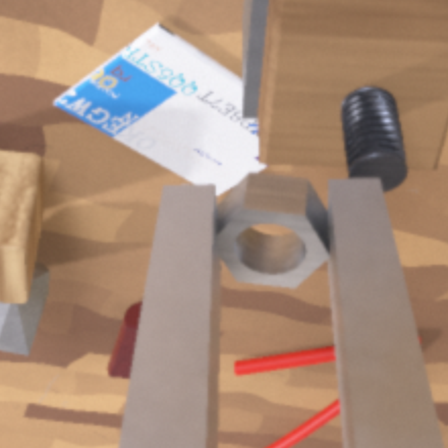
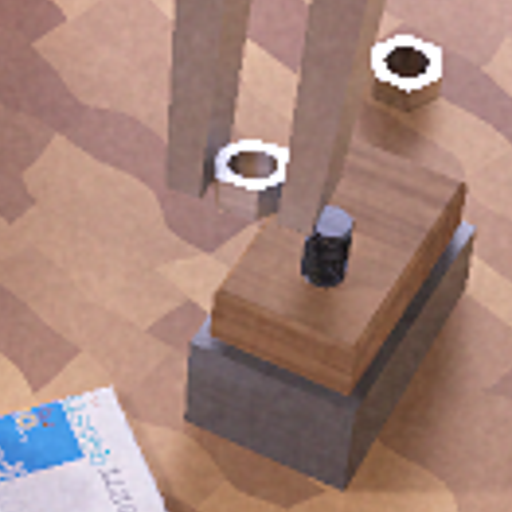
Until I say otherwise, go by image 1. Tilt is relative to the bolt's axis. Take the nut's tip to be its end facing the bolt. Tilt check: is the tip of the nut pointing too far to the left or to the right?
right
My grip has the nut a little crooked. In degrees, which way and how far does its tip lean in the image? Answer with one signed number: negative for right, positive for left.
-6°
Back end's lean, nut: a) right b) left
b
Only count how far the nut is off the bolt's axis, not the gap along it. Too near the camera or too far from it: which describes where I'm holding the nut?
Too far from it.
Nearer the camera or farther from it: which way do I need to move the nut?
Nearer the camera.
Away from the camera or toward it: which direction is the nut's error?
Away from the camera.
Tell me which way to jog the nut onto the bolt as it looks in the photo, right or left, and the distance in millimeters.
Right, 13.7 millimeters
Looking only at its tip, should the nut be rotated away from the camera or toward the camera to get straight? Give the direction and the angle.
Toward the camera, 7°
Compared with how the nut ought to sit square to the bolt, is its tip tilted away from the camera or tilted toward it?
Away from the camera
